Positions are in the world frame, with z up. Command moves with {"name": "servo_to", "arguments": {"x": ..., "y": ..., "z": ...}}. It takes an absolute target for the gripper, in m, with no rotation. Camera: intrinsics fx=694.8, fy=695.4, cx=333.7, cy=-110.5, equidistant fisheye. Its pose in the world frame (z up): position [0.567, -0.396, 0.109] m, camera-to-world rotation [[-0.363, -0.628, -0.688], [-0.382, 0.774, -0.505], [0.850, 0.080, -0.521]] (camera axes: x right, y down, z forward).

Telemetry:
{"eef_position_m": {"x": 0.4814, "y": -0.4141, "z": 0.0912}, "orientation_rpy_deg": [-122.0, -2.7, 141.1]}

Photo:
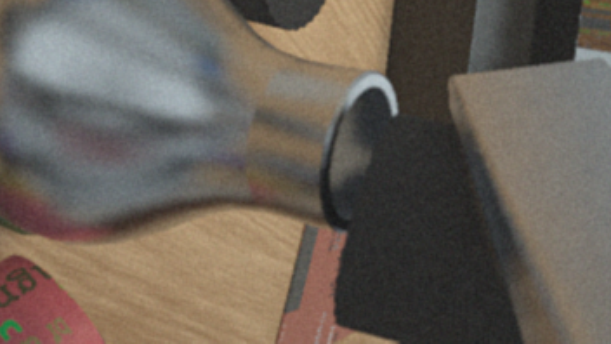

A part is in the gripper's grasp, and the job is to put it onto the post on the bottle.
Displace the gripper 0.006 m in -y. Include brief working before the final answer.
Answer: Now at {"x": 0.4814, "y": -0.4141, "z": 0.0912}
Move by {"x": 0.0000, "y": -0.0060, "z": 0.0000}
x: 0.4814 + 0.0000 = 0.4814
y: -0.4141 - 0.0060 = -0.4201
z: 0.0912 + 0.0000 = 0.0912
So: {"name": "servo_to", "arguments": {"x": 0.4814, "y": -0.4201, "z": 0.0912}}
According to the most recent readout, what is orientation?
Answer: [-122.0, -2.7, 141.1]
